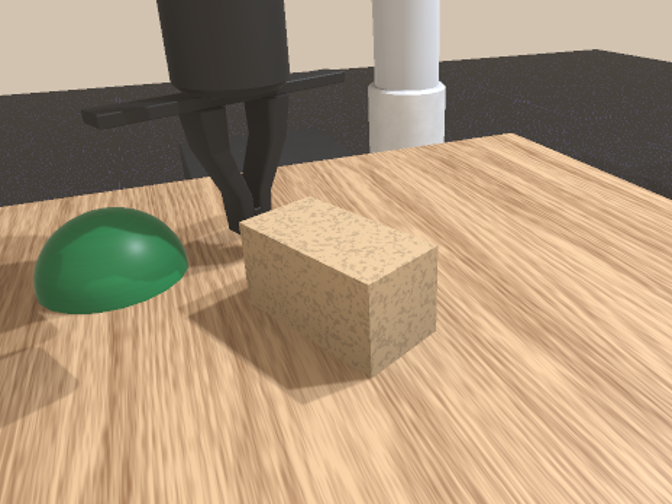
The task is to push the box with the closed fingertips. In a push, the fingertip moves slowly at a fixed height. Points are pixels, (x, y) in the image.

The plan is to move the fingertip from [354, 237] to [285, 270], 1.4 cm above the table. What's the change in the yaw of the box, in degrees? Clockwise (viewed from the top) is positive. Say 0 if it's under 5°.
-39
